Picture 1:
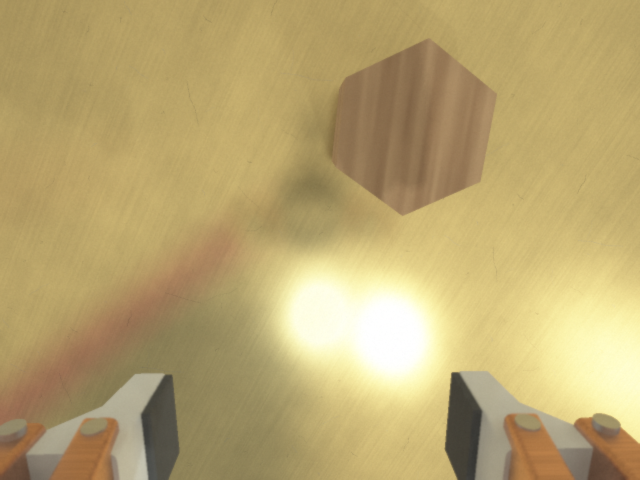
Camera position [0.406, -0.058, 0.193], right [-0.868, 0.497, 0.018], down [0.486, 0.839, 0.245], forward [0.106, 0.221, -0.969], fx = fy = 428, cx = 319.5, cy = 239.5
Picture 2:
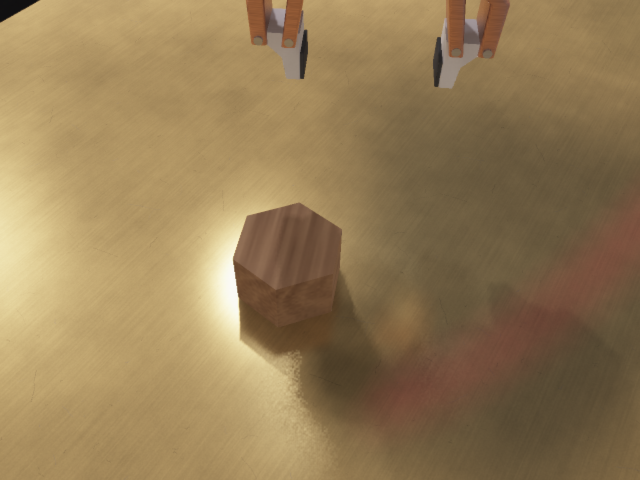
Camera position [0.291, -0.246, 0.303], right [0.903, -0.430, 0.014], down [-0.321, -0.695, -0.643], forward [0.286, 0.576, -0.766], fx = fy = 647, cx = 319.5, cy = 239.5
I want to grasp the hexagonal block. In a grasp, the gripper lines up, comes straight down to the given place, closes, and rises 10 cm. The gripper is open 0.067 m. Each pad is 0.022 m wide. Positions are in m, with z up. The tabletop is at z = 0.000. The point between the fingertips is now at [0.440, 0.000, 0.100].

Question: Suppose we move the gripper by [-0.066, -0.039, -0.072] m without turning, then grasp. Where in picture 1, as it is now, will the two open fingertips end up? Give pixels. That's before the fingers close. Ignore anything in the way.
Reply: [323, 133] and [502, 134]

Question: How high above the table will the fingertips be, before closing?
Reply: 0.029 m

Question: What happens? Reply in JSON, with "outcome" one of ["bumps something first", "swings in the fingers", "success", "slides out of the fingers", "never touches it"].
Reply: {"outcome": "success"}

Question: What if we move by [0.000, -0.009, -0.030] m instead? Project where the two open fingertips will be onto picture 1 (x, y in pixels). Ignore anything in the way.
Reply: [189, 328] and [404, 327]

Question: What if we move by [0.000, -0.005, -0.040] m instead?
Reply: [205, 326] and [404, 325]

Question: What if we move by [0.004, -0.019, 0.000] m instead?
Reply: [117, 360] and [398, 358]
